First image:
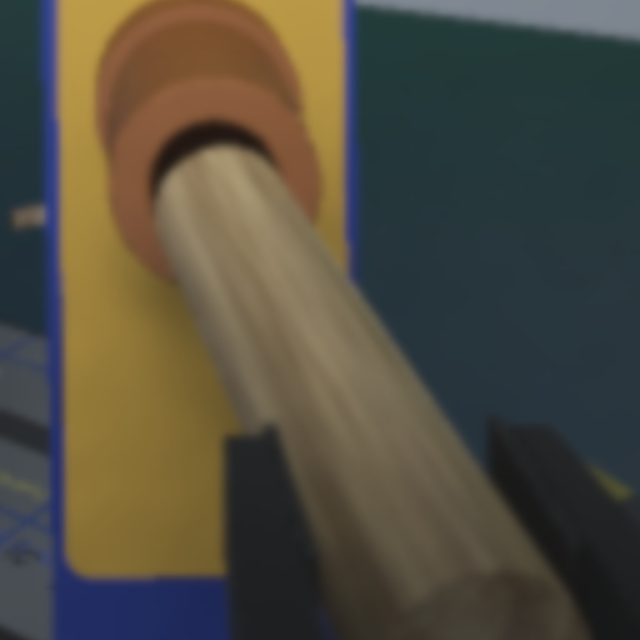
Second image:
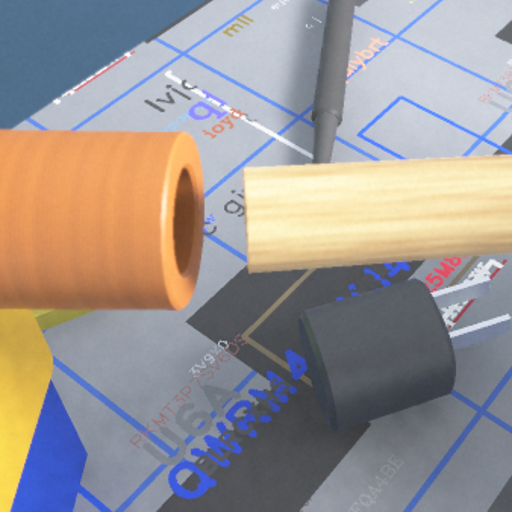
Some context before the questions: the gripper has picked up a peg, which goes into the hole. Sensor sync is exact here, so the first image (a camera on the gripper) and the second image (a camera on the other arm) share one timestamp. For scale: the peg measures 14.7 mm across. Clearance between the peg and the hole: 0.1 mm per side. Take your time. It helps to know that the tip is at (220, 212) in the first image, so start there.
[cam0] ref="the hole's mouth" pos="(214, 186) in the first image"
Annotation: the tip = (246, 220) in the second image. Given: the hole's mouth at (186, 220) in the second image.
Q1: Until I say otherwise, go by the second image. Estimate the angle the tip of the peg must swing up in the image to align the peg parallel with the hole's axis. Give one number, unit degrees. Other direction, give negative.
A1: +4
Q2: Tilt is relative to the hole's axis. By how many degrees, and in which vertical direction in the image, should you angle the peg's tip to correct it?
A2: 4° up
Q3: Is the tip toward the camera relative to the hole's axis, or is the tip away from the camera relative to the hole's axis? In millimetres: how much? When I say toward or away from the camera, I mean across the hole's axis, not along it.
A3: 0 mm
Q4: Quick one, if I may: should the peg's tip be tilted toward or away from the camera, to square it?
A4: Away
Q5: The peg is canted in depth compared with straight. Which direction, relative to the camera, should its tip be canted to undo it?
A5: Away from the camera
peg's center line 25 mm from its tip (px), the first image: (289, 335)
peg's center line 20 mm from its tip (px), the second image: (387, 211)
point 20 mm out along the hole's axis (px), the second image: (331, 221)
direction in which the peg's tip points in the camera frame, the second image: [-0.97, 0.05, -0.23]
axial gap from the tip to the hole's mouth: 8 mm
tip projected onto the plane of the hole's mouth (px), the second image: (186, 219)
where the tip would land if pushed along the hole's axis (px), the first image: (215, 186)
